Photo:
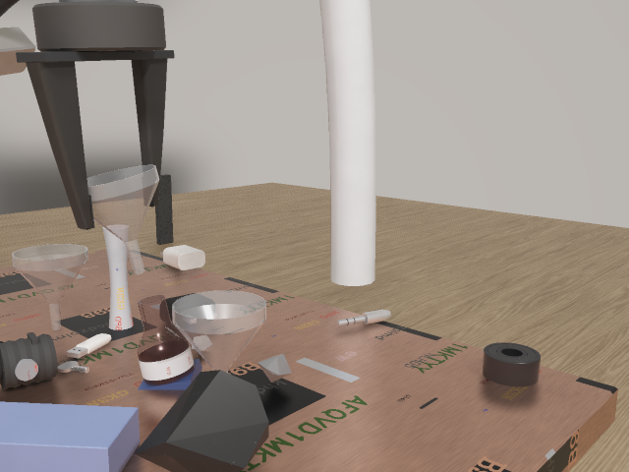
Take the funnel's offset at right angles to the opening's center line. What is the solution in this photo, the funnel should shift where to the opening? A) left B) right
B

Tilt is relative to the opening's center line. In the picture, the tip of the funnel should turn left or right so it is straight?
left

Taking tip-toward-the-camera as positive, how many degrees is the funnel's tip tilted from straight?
-4 degrees

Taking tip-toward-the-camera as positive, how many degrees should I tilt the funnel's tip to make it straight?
4 degrees

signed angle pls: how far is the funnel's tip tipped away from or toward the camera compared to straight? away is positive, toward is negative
+4°
